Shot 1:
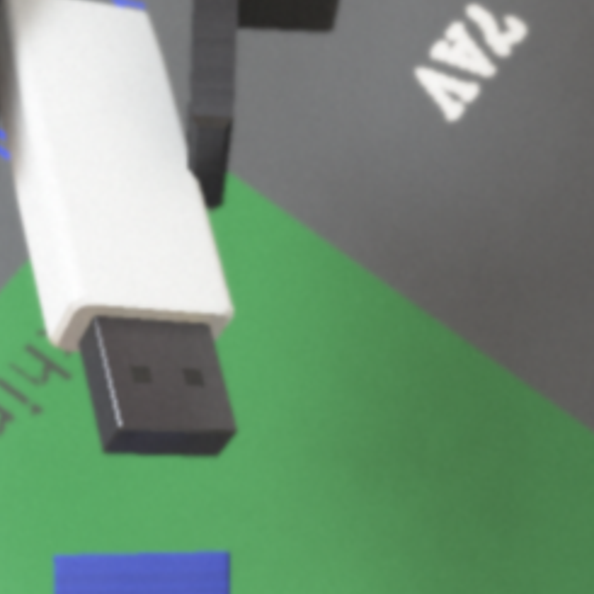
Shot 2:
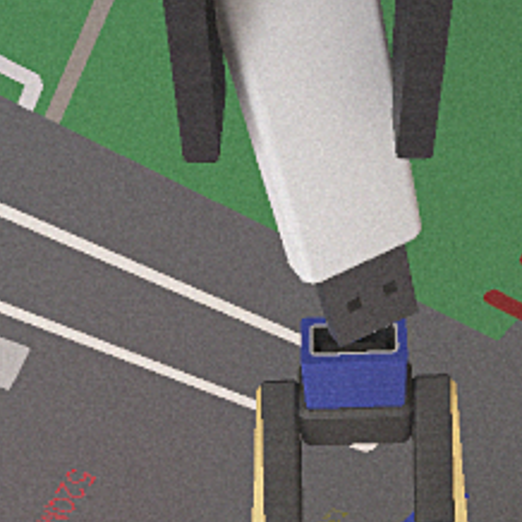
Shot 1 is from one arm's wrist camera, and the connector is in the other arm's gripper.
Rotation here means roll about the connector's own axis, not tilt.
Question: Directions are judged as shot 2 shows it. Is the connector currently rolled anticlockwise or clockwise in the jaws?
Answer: anticlockwise
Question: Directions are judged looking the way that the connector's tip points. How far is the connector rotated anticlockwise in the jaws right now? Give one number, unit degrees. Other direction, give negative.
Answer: 22
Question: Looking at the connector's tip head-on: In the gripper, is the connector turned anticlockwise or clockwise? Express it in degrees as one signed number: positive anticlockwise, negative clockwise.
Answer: -22
